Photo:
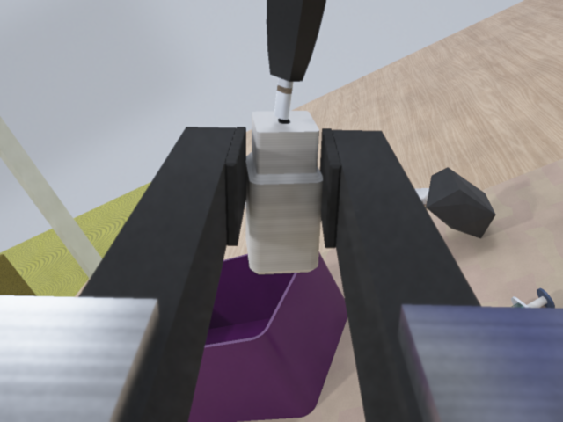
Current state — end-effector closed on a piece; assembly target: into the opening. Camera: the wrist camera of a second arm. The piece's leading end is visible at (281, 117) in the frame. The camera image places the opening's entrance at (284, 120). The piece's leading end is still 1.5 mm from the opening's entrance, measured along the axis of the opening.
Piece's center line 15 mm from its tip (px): (290, 44)
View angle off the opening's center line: 73°
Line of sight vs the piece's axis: 75°
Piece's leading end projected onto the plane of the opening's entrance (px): (281, 123)
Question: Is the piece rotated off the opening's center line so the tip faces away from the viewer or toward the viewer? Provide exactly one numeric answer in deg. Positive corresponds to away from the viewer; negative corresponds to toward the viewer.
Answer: -2
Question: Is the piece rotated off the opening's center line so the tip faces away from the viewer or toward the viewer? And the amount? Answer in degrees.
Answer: 2° toward
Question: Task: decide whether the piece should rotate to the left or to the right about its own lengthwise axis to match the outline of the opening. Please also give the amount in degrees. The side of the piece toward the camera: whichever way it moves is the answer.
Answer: 30° left
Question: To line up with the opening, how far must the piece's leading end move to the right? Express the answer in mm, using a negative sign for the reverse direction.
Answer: +0.6
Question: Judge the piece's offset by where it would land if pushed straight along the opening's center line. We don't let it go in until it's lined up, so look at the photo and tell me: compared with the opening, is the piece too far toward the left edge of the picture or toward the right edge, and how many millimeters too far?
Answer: Toward the left edge, 0.6 mm
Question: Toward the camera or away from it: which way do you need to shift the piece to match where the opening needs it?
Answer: Away
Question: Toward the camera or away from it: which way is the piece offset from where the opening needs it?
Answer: Toward
